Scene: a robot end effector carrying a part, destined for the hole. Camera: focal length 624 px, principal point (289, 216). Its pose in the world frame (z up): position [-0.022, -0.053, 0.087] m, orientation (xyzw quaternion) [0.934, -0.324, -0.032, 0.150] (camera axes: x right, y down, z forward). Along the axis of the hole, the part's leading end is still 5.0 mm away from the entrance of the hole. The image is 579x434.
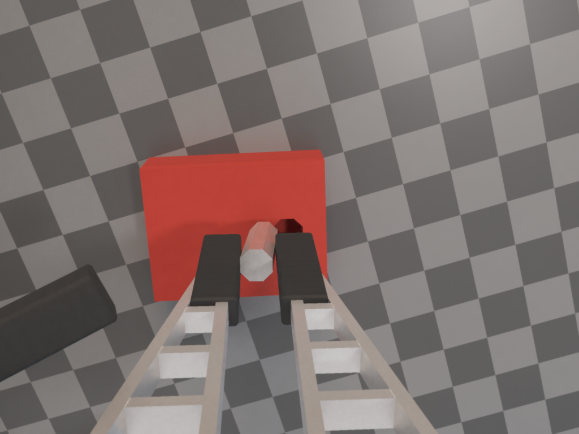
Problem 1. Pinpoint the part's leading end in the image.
(263, 235)
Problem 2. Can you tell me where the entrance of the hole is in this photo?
(287, 233)
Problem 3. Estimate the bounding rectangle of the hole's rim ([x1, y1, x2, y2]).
[272, 218, 303, 248]
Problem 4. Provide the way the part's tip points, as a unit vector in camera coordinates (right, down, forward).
[0.02, -0.21, 0.98]
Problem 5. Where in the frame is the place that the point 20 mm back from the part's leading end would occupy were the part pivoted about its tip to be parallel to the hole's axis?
(263, 259)
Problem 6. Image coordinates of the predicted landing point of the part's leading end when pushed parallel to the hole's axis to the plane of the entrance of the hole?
(263, 230)
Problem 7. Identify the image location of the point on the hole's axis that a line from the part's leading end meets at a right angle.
(288, 238)
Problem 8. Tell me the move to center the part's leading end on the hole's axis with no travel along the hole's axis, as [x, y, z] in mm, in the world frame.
[5.1, -5.5, 0.0]
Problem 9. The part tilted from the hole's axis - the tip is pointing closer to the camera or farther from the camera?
Farther
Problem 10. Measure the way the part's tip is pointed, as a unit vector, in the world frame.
[-0.01, -0.11, -0.99]
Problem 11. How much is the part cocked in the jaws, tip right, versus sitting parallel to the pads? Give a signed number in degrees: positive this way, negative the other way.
4
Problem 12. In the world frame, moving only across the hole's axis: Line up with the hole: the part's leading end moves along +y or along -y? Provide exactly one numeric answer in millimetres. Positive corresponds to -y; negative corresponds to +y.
5.5
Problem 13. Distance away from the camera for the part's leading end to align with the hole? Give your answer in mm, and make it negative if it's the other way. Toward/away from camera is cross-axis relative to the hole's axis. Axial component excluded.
1.5
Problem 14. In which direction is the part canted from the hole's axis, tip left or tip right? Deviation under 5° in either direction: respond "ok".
ok
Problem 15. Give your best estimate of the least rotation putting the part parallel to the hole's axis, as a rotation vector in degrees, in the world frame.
[6, -1, 0]
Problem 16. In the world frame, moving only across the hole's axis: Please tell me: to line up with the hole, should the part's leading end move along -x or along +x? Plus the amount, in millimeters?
5.1 mm +x
